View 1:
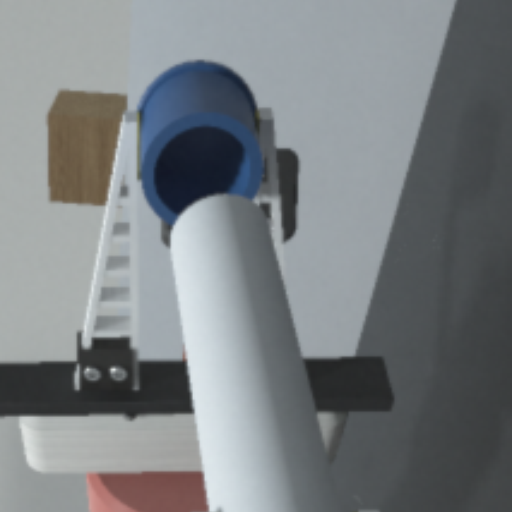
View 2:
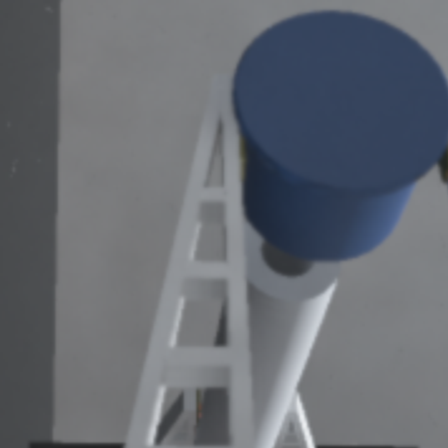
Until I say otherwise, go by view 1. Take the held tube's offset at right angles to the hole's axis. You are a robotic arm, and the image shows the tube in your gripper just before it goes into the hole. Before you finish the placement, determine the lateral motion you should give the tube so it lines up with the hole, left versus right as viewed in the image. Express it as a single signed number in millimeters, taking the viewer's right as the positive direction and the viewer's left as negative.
-2 mm

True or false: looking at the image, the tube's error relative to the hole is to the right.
True

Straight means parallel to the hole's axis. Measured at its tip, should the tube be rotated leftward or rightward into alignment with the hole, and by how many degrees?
Rightward, 2°

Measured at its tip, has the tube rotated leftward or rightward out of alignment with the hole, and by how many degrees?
Leftward, 2°

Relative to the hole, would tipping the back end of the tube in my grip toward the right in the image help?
No

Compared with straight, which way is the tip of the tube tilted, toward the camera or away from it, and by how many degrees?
Toward the camera, 9°
